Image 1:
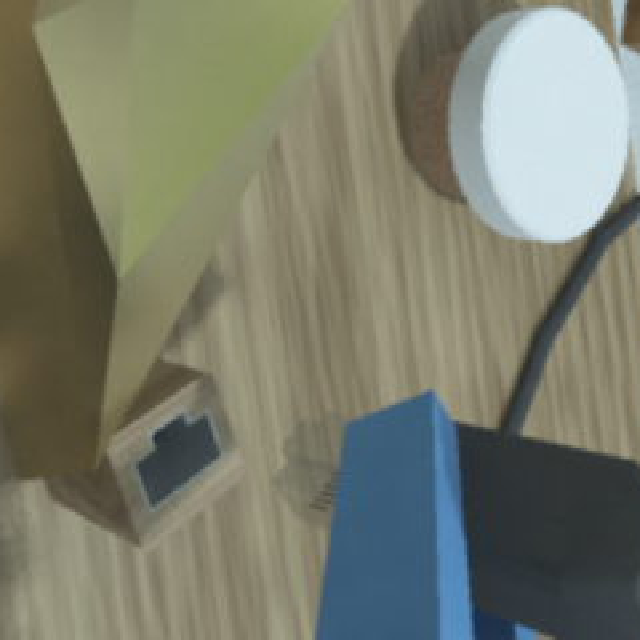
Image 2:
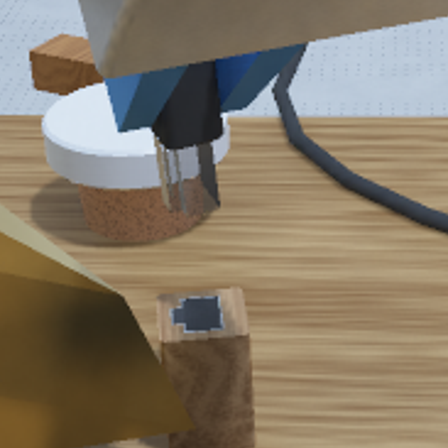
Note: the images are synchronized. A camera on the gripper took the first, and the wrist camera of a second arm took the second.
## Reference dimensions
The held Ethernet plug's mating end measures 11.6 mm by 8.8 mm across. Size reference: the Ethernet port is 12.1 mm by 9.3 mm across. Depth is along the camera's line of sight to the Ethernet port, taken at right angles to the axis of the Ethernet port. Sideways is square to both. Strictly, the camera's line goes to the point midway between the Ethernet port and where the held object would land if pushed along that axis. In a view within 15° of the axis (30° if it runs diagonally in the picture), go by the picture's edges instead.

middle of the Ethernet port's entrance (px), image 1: (179,459)
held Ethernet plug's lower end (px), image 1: (312,463)
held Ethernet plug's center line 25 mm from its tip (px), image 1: (445,503)
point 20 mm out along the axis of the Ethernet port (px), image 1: (265,495)
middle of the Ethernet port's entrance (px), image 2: (202,314)
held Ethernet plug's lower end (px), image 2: (194,201)
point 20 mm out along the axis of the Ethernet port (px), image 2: (195,222)
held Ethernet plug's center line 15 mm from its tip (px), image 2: (184,130)
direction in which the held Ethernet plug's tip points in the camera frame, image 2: [0.10, 0.84, 0.54]
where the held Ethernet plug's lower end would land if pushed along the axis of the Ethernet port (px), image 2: (201,294)
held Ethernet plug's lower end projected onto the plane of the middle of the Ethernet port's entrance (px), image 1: (221,431)
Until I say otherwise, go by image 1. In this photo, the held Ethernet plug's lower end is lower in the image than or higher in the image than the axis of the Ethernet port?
higher
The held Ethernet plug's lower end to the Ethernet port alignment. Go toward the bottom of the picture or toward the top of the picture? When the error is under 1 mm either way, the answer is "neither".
down
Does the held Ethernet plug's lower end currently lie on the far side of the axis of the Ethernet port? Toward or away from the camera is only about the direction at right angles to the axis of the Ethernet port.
yes
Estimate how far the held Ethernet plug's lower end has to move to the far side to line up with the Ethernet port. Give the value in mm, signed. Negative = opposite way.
-5
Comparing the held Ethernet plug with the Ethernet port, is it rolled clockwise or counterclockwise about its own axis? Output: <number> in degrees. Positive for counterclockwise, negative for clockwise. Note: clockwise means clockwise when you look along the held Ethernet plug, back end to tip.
14
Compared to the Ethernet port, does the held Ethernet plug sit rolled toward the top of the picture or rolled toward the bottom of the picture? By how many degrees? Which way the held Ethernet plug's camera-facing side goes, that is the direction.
14° down
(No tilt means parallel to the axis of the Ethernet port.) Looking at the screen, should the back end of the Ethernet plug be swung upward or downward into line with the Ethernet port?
downward
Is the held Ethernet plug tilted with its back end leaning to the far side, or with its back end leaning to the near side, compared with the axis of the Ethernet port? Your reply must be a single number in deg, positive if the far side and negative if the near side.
-3
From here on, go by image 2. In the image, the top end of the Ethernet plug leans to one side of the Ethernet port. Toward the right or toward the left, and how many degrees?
Toward the left, 4°
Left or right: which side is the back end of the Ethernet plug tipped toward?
Left
